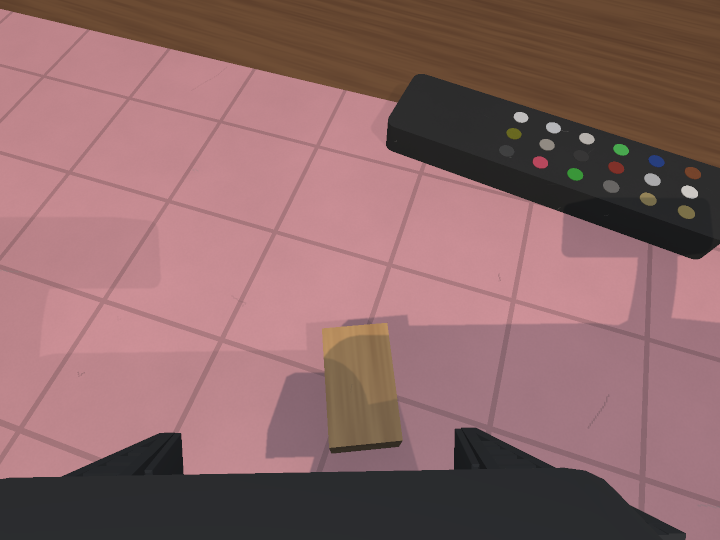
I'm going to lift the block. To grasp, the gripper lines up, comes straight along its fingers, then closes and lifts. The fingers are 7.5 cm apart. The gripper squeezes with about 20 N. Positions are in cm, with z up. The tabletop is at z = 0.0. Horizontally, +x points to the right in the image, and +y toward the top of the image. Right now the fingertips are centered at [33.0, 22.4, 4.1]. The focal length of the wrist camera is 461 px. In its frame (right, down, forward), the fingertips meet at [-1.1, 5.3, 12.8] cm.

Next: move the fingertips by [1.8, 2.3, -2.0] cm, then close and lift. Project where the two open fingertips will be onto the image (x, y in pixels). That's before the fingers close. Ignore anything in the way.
[267, 395] and [487, 391]

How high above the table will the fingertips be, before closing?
2.0 cm

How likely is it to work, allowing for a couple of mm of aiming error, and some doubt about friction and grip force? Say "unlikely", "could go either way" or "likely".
unlikely

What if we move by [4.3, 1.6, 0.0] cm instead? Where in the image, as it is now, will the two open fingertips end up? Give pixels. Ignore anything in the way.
[340, 401] and [593, 397]

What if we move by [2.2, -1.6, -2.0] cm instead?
[269, 526] and [519, 521]

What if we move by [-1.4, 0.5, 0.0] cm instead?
[138, 441] and [403, 437]
